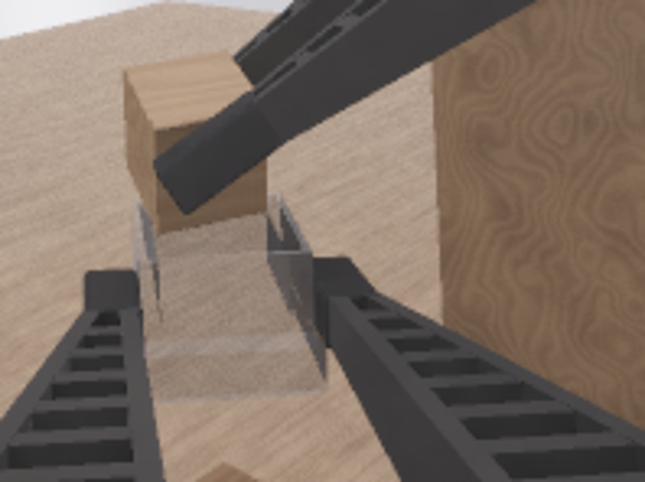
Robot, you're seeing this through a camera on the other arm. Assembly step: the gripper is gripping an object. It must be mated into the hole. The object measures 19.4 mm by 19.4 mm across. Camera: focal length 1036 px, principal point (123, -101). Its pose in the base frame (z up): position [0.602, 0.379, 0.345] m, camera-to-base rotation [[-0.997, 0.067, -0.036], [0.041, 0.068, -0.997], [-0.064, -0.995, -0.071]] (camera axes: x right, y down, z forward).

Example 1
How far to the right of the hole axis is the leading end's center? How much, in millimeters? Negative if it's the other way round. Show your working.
Leading end at (194, 189), hole at (215, 224)
Gap along the axis ≈ 5.4 mm
Pushed straight in, it lands at (195, 219)
Its miss has a component of 19.9 px left
Scale that way ≈ 5.72 px/mm
Offset = 19.9 / 5.72 = 3.5 mm
Answer: -3.5

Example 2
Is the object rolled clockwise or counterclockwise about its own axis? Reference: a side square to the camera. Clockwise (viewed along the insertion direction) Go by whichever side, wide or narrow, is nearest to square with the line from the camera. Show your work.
Across its leading end, its midline runs from (141, 200) to (245, 178)
Square to the camera, that would run from (139, 189) to (249, 189)
So it's rolled about 18° counterclockwise
Answer: Counterclockwise

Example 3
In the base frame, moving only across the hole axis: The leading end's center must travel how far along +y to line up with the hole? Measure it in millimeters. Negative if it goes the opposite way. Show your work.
Move right ≈ 3.5 mm, along [-0.99, 0.11, -0.02]
Move to the far side ≈ -2.5 mm, along [-0.11, -0.99, -0.01]
y: 3.5 × 0.11 + -2.5 × -0.99 = 2.9 mm
Answer: 2.9

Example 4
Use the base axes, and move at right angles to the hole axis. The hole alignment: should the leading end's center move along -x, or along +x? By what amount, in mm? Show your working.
Move right ≈ 3.5 mm, along [-0.99, 0.11, -0.02]
Move to the far side ≈ -2.5 mm, along [-0.11, -0.99, -0.01]
x: 3.5 × -0.99 + -2.5 × -0.11 = -3.2 mm
Answer: 3.2 mm -x

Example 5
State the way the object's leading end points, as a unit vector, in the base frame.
[0.01, -0.32, -0.95]

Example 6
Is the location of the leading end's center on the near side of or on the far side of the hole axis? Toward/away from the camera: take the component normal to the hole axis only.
Far side

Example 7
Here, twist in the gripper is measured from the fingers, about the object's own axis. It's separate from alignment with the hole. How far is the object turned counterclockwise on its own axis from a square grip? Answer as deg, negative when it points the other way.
12

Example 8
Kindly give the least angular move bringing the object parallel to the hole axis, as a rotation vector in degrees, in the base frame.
[19, -1, 0]

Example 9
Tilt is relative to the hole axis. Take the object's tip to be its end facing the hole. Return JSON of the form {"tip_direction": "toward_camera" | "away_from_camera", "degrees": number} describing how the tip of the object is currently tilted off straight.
{"tip_direction": "away_from_camera", "degrees": 19}

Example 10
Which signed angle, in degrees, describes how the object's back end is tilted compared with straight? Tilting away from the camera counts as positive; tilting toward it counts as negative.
-19°

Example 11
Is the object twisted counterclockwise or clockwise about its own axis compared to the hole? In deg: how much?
12° counterclockwise

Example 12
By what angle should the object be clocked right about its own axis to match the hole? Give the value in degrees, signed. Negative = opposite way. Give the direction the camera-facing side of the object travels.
-12

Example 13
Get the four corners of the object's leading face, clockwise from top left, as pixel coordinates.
(126, 167), (226, 147), (266, 212), (157, 236)

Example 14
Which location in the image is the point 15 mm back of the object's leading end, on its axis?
(193, 117)

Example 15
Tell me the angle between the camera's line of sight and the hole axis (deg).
69

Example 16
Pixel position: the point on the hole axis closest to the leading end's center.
(214, 194)

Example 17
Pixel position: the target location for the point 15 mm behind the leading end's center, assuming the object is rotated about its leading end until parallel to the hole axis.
(191, 105)
